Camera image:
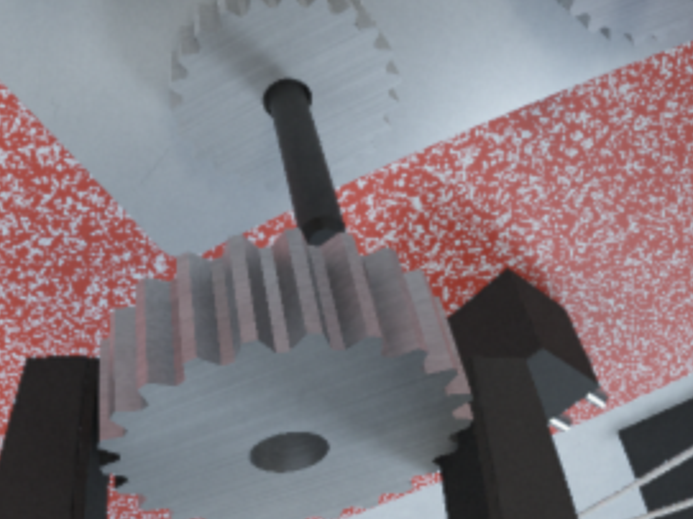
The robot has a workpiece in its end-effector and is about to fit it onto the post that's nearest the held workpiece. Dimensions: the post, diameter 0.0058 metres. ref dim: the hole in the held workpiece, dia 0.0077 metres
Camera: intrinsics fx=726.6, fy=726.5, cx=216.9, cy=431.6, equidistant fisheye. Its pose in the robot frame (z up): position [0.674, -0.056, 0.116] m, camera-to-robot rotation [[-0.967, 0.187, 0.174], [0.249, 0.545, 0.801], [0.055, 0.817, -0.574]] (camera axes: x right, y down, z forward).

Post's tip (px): (324, 240)
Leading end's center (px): (274, 356)
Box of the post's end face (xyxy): [309, 229, 339, 251]
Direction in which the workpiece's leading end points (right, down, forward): [-0.08, -0.85, 0.52]
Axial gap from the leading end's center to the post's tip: 16 mm
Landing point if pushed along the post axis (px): (259, 251)
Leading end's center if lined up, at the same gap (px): (349, 344)
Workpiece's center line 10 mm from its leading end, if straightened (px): (285, 436)
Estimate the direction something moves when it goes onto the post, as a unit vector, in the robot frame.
[0.00, 0.00, -1.00]
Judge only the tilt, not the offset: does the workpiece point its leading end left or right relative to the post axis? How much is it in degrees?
Left, 1°
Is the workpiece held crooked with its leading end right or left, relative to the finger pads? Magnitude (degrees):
Left, 5°
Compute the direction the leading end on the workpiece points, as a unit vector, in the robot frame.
[0.01, -0.07, -1.00]
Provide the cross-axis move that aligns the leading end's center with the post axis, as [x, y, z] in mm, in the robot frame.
[-7.8, 0.5, 0.0]
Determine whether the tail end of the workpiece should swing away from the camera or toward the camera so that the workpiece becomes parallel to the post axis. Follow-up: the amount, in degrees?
Toward, 4°
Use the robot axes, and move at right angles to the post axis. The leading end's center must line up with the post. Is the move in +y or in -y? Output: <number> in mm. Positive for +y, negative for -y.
0
